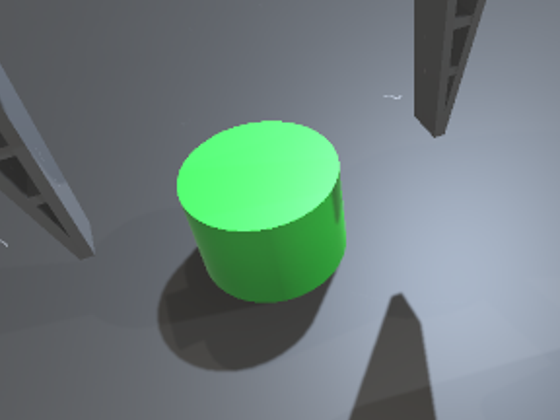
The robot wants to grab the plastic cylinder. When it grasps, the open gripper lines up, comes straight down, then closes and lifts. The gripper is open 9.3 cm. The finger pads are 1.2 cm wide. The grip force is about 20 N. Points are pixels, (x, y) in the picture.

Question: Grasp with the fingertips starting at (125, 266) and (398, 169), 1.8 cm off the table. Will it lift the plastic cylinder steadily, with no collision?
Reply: Yes.
